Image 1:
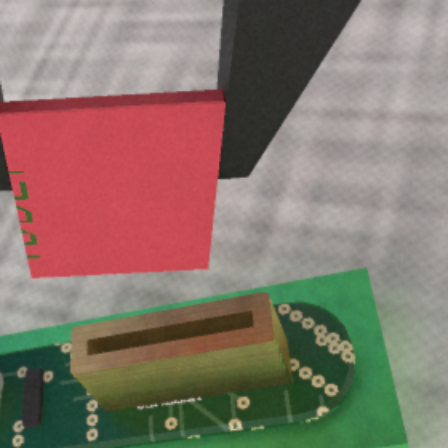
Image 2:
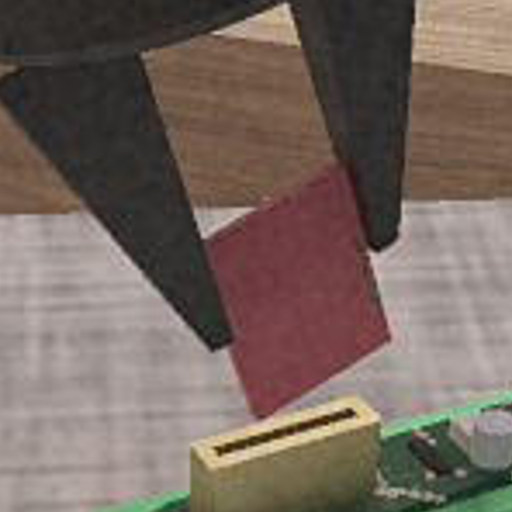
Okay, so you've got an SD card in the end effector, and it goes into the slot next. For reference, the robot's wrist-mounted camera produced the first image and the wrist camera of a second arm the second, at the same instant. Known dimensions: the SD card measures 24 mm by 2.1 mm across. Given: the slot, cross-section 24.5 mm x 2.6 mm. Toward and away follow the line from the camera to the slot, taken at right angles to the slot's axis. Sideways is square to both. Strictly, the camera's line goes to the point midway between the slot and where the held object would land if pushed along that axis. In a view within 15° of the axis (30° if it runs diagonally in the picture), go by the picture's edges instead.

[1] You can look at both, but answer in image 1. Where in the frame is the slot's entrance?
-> (167, 333)
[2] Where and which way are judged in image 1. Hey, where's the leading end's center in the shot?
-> (119, 268)
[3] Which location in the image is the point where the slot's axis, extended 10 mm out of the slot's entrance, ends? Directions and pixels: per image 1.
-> (145, 299)
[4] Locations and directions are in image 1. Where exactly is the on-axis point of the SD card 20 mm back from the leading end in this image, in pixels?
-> (114, 174)
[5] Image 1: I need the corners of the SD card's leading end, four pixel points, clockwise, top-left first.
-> (31, 266), (206, 257), (208, 270), (31, 279)
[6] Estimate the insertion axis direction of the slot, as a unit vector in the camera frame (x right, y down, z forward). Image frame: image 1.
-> [0.36, 0.57, 0.74]
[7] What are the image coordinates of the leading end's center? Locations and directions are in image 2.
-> (322, 379)
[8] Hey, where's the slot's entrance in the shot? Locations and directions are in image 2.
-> (286, 431)
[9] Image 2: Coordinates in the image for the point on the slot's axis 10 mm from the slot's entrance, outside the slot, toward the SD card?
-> (288, 376)
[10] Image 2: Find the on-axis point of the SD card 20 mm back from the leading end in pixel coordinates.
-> (289, 274)
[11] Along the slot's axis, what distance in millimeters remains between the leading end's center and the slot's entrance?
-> 11.4 mm
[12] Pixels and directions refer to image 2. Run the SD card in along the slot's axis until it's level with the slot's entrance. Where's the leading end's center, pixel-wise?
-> (319, 442)
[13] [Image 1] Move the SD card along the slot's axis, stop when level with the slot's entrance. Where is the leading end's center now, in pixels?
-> (145, 308)
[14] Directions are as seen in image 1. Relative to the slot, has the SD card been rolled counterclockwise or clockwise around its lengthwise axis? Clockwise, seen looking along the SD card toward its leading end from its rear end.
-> counterclockwise
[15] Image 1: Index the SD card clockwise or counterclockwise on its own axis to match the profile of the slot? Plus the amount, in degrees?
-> 2 deg clockwise
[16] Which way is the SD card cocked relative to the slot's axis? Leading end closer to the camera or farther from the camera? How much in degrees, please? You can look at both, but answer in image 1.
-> 8 deg farther
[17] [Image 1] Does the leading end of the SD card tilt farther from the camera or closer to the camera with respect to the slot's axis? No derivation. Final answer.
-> farther
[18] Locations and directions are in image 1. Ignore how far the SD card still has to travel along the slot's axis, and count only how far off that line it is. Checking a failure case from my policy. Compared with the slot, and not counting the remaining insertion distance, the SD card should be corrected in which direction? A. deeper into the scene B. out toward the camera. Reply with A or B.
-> B
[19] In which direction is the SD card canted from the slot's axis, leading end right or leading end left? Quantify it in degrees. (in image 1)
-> 16 deg left
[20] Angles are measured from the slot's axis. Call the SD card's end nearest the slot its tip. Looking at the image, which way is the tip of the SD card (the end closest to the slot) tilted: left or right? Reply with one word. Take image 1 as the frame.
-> left
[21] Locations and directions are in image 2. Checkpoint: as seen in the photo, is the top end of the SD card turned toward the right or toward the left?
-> left
